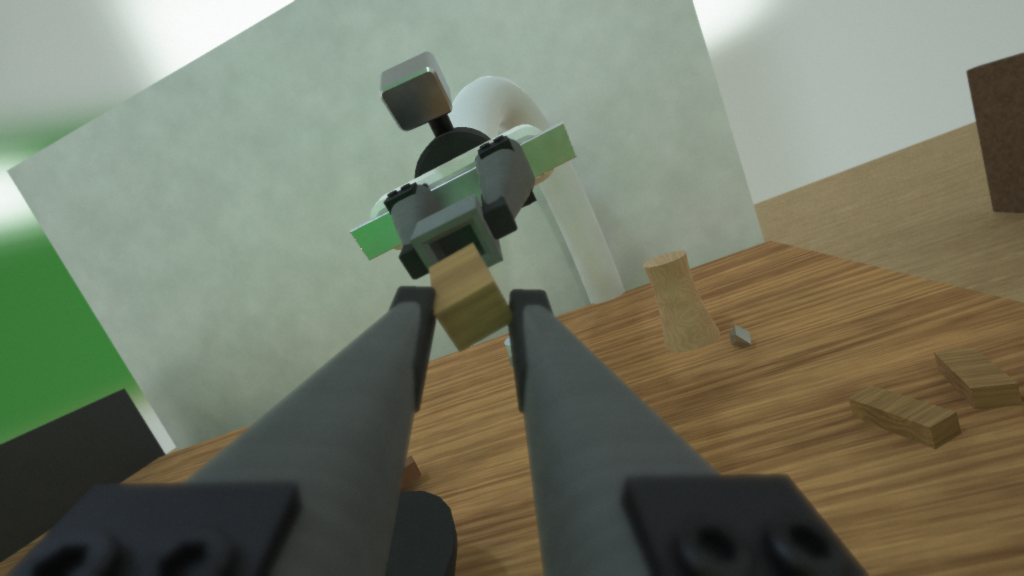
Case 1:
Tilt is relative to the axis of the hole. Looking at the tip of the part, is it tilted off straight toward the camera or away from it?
Away

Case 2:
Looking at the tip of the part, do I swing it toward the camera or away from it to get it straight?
Toward

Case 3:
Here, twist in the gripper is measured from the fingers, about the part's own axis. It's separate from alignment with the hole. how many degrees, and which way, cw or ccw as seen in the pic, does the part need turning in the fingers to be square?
31° cw

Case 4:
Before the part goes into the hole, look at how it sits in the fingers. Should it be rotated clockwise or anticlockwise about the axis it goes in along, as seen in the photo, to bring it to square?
It should be rotated clockwise.

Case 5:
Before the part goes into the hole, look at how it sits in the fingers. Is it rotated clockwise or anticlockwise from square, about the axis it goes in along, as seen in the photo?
It's rotated anticlockwise from square.

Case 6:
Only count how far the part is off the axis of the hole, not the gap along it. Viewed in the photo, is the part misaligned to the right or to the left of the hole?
Right

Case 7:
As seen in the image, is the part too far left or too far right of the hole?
Too far right

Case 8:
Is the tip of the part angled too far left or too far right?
Too far left

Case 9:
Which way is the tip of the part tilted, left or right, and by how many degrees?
Left, 7 degrees
